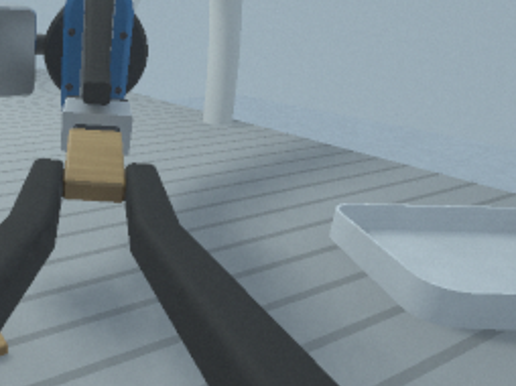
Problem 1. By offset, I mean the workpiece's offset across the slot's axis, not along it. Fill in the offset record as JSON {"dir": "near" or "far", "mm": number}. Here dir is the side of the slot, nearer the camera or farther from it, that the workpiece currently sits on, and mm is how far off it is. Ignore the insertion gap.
{"dir": "near", "mm": 6.9}
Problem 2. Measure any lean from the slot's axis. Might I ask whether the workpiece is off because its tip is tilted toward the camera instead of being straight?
Yes
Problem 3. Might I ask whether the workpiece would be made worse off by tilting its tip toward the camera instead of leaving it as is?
Yes
